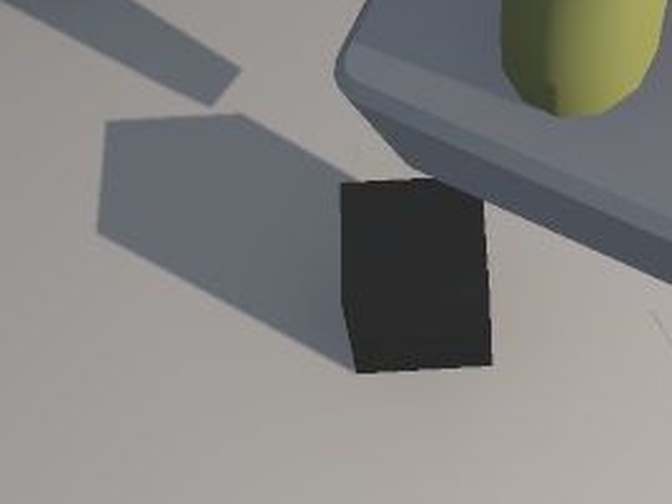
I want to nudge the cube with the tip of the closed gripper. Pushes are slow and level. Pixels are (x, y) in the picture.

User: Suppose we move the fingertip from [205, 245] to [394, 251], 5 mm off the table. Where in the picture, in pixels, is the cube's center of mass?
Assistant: [417, 276]

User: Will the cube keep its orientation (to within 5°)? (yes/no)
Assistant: no
